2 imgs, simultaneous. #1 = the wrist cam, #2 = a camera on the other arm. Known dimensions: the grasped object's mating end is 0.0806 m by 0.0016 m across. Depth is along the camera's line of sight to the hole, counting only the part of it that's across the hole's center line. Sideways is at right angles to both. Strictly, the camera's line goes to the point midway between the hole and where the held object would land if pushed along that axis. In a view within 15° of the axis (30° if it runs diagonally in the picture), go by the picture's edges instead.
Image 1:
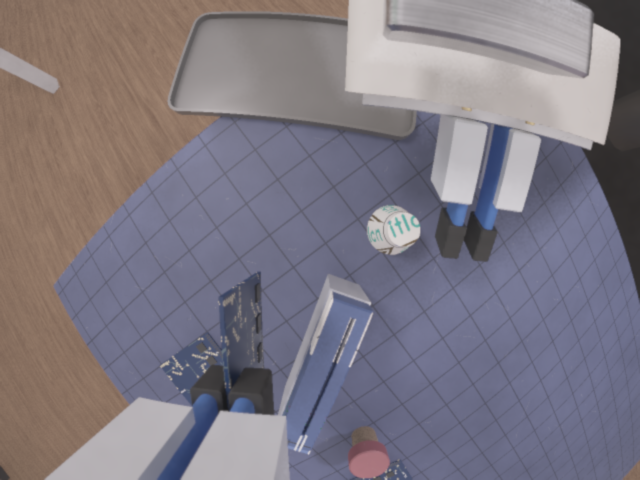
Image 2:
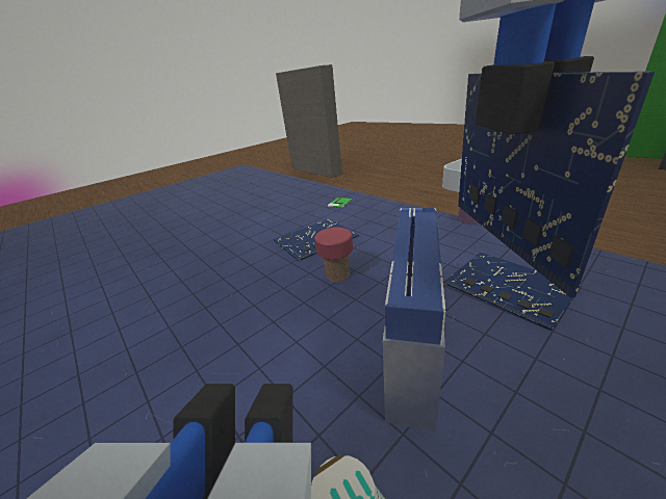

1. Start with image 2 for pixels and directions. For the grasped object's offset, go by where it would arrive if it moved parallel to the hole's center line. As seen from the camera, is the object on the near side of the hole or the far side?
near

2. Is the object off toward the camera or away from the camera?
toward the camera

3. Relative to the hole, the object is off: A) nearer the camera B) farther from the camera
A

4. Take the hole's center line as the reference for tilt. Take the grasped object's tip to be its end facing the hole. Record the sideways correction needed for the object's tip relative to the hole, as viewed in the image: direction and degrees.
Left, 2°

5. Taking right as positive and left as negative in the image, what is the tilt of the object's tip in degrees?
2°

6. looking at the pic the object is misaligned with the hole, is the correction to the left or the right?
to the left

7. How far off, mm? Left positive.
-39.9 mm

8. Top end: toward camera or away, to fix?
away

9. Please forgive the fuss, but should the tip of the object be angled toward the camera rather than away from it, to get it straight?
Yes

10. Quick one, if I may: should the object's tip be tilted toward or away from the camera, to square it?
Toward

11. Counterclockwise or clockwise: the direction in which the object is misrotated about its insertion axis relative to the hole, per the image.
counterclockwise

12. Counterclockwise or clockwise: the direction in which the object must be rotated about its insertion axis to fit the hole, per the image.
clockwise
